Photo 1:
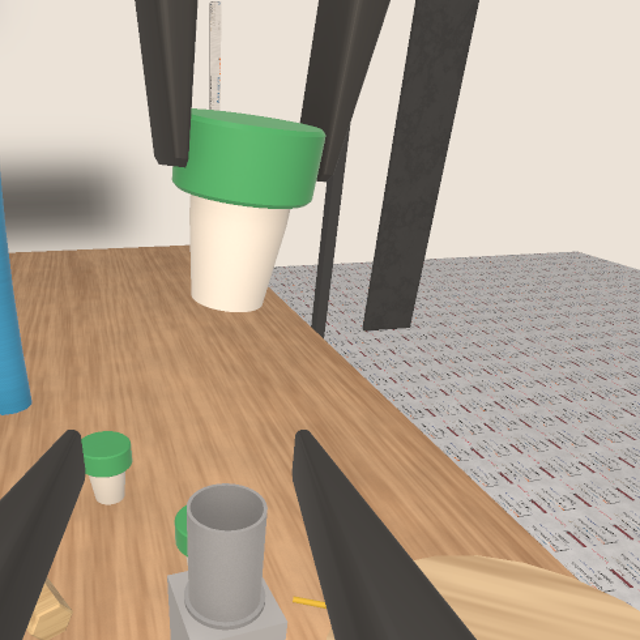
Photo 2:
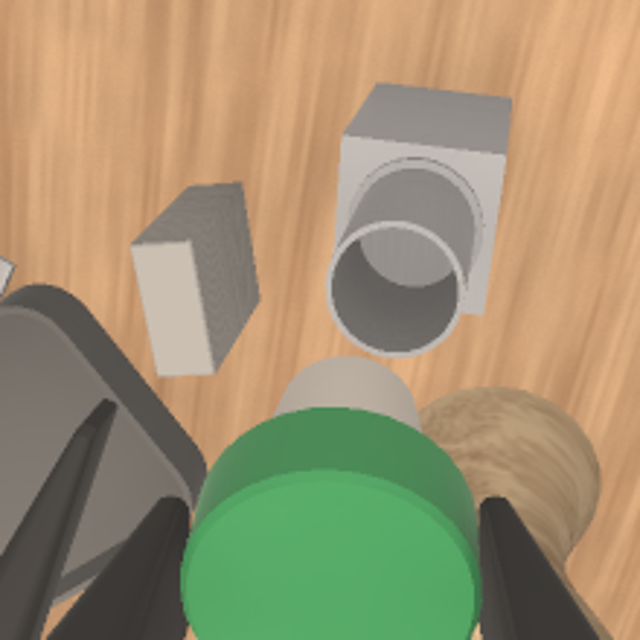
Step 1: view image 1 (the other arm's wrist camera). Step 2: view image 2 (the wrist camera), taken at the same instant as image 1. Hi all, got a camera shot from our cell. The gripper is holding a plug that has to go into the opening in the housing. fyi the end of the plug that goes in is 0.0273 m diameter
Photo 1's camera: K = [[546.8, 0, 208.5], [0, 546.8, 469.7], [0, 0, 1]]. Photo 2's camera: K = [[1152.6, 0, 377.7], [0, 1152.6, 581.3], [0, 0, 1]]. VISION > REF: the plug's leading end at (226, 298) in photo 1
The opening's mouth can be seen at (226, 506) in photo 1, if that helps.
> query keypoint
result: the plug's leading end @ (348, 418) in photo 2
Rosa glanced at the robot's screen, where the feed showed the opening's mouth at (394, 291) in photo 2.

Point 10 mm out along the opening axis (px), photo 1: (227, 485)
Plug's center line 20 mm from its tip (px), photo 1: (236, 229)
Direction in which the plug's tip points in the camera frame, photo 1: [-0.12, 0.80, 0.59]
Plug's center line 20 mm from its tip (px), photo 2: (341, 488)
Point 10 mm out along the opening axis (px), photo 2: (389, 307)
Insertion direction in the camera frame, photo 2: [0.12, -0.54, 0.84]
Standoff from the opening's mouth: 76.1 mm
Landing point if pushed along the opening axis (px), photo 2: (397, 268)
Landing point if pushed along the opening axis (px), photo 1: (222, 499)
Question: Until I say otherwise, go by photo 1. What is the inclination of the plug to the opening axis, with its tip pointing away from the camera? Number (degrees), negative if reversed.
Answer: 2.6
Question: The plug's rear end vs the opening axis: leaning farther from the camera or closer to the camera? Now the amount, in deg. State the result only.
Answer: 2.6° closer
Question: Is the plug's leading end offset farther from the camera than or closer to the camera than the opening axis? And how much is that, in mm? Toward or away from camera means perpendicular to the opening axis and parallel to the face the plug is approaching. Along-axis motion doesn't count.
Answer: 4.8 mm farther
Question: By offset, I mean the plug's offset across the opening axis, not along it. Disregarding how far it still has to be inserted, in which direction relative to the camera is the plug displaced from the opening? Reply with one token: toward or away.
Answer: away
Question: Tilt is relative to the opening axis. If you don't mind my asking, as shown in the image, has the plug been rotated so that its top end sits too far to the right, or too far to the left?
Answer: Its top end sits 6.8° too far to the right.
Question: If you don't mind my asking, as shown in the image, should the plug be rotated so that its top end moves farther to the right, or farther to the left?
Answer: Its top end should move 6.8° farther to the left.
